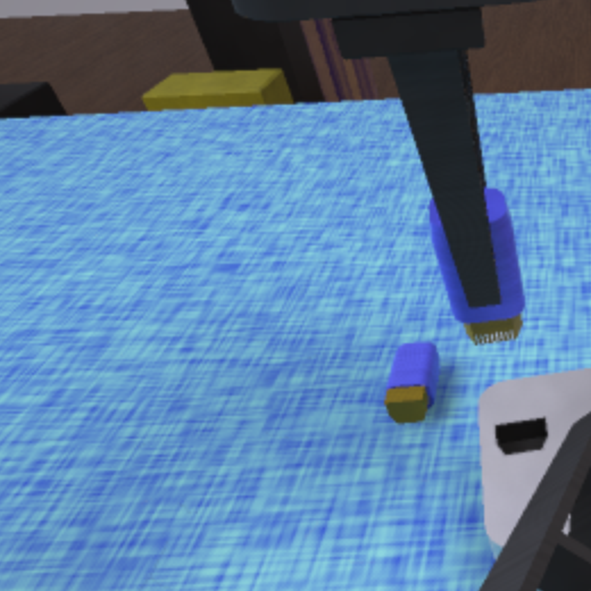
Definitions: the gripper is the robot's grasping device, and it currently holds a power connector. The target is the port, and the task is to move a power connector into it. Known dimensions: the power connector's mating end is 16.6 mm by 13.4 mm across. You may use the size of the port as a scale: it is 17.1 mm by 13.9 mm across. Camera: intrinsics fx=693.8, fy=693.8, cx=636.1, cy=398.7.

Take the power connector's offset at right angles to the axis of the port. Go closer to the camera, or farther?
Closer.

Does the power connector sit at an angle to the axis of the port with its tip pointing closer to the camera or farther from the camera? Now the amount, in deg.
Farther, 5°

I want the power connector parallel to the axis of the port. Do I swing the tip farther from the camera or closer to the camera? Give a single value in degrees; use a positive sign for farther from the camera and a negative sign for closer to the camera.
-5
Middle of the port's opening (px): [521, 436]
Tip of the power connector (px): [494, 326]
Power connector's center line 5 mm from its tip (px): [491, 314]
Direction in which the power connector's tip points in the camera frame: [0.00, 0.63, 0.78]
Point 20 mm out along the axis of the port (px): [513, 394]
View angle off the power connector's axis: 46°
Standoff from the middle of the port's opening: 43.1 mm
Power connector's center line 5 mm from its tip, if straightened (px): [491, 313]
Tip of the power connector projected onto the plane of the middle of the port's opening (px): [515, 424]
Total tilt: 5°
